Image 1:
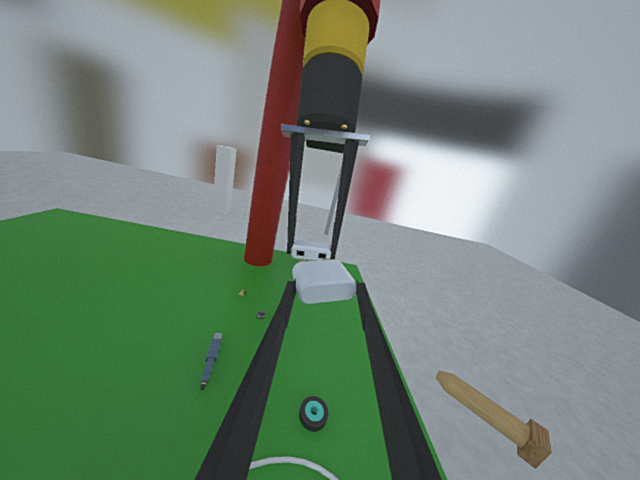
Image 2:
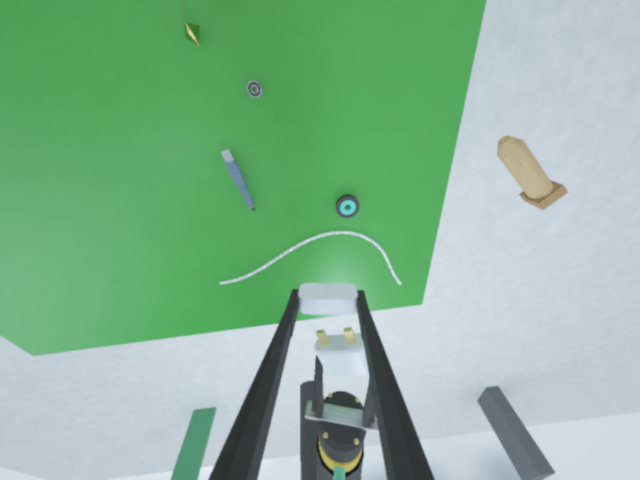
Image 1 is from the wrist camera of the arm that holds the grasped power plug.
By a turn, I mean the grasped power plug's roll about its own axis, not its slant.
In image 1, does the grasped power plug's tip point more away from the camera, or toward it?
away

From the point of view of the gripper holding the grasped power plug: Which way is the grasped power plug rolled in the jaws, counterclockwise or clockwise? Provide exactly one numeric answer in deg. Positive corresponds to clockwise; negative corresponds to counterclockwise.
3

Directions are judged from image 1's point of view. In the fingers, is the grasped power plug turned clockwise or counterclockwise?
clockwise

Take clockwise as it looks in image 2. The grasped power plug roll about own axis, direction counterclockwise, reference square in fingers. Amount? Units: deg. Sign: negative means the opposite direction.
3

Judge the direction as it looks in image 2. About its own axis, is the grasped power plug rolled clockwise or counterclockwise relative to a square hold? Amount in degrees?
3 degrees counterclockwise
